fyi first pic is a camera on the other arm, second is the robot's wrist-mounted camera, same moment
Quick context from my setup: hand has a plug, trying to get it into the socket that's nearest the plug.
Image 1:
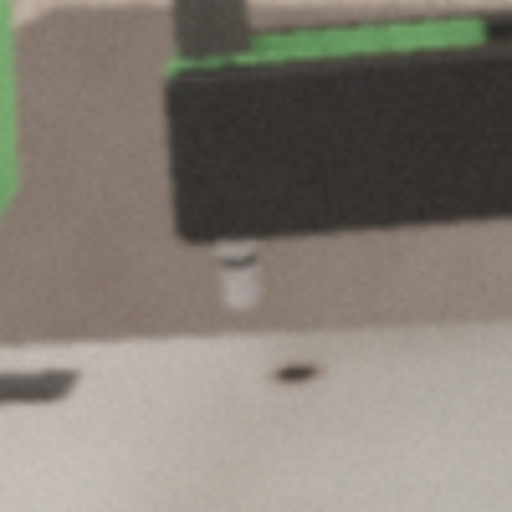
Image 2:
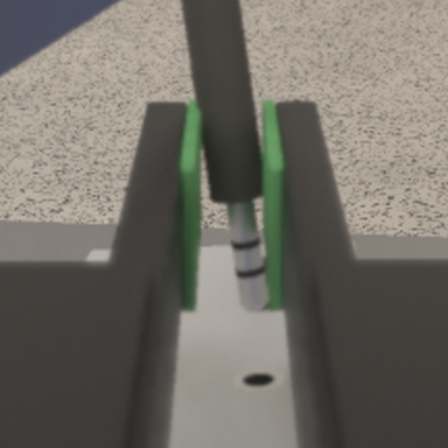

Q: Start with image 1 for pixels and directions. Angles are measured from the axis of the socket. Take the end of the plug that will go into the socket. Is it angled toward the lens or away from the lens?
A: Away from the lens
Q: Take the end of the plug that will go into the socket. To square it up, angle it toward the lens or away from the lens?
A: Toward the lens
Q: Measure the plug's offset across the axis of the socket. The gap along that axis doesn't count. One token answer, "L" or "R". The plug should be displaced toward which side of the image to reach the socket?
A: R
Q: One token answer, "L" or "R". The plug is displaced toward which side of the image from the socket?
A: L
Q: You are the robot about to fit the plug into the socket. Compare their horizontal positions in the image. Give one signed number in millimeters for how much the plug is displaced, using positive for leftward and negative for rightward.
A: +4.4 mm
